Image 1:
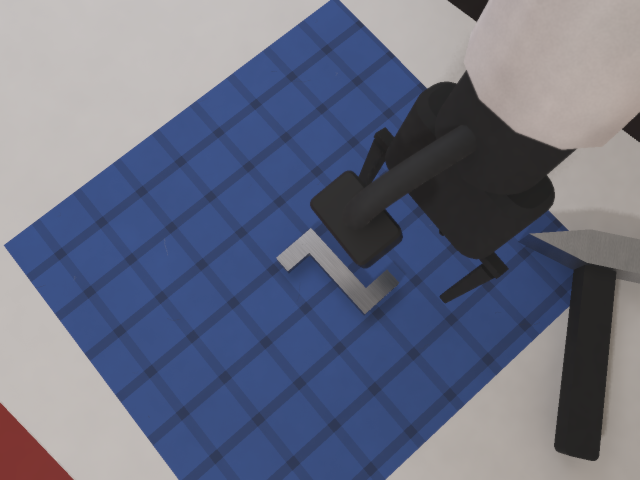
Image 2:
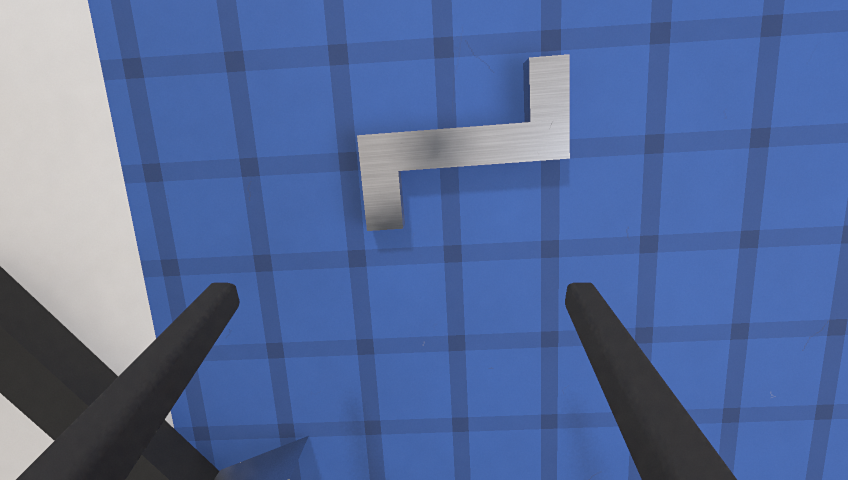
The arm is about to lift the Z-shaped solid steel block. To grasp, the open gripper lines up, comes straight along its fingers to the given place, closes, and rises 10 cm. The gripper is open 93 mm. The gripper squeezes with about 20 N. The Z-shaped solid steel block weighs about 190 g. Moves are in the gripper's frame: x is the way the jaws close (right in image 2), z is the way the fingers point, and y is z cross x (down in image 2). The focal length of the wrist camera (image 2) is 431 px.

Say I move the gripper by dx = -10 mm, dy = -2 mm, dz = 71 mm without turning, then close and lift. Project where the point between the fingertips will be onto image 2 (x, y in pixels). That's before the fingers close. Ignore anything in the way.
[389, 195]

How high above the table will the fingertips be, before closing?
5 mm

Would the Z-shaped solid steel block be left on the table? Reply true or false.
false
